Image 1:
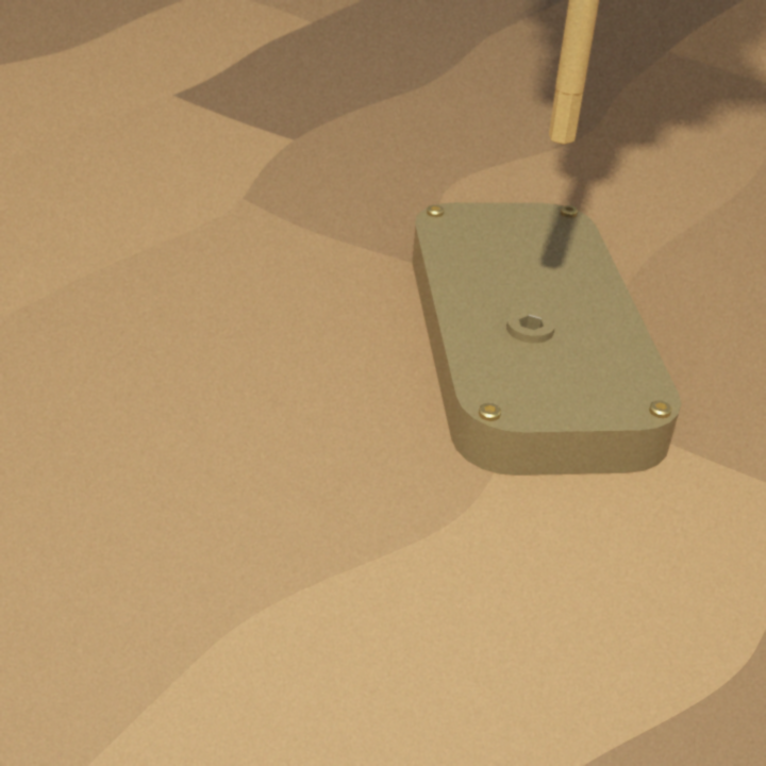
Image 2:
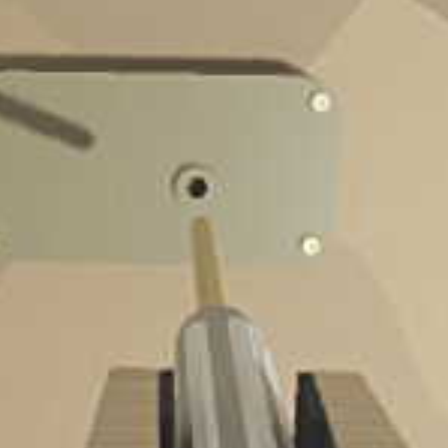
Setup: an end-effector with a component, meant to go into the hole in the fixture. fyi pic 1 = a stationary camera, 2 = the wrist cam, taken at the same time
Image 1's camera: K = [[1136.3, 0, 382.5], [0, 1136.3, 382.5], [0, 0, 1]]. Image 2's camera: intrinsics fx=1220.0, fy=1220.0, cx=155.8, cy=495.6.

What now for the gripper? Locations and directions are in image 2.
It's lined up and straight, so slide it straight in.

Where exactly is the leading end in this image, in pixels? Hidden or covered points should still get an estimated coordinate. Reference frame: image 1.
x=561, y=139

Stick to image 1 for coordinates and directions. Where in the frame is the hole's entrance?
x=531, y=322

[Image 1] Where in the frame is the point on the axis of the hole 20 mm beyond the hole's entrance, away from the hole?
x=545, y=238

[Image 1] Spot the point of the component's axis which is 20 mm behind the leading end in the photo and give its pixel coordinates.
x=578, y=34

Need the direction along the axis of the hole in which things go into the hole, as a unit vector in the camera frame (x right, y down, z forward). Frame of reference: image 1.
[-0.06, 0.80, 0.60]

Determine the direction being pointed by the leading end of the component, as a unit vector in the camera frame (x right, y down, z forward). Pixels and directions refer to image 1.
[-0.06, 0.80, 0.60]

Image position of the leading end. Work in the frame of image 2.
x=201, y=226

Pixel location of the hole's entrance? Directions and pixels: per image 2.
x=196, y=187

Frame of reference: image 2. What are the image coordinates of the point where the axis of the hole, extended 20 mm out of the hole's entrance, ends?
x=199, y=205

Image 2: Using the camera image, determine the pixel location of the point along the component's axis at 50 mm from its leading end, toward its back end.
x=210, y=292

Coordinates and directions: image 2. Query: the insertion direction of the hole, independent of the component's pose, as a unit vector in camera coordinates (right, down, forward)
[0.00, -0.42, 0.91]

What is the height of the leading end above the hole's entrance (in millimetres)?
41 mm

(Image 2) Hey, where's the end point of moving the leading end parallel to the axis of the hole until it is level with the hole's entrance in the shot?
x=196, y=187

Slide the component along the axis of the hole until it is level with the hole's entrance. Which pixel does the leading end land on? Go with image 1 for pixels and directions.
x=531, y=322
